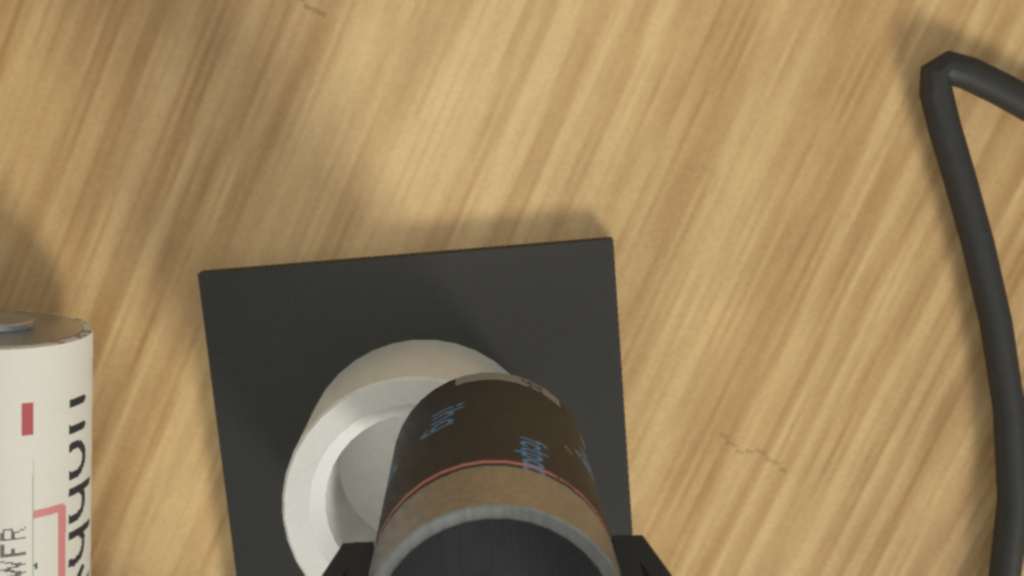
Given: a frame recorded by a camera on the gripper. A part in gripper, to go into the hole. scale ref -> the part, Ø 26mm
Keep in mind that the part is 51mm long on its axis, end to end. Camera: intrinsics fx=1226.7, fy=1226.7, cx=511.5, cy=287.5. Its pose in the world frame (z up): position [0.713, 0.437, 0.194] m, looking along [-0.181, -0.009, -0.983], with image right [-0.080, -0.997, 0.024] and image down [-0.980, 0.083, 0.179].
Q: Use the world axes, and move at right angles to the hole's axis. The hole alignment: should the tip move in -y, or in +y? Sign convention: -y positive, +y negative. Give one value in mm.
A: -11

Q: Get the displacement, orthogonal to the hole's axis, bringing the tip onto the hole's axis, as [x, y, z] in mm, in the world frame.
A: [-8.3, 11.0, 0.0]

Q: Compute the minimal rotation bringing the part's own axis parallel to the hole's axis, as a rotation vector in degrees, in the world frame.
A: [0, 0, 0]

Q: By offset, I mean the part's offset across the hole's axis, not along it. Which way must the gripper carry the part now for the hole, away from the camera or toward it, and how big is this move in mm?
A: Away from the camera, 10 mm.

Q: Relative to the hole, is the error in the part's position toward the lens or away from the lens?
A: Toward the lens

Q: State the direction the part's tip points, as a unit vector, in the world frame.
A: [0.00, 0.01, -1.00]

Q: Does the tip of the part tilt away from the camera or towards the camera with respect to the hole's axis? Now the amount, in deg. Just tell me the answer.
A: 0°
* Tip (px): (489, 465)
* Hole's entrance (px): (417, 508)
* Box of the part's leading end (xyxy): [393, 371, 585, 555]
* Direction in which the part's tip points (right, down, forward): [-0.03, -0.18, 0.98]

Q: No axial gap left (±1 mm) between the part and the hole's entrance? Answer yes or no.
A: No
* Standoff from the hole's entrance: 8 mm
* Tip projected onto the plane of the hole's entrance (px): (489, 446)
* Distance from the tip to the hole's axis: 14 mm
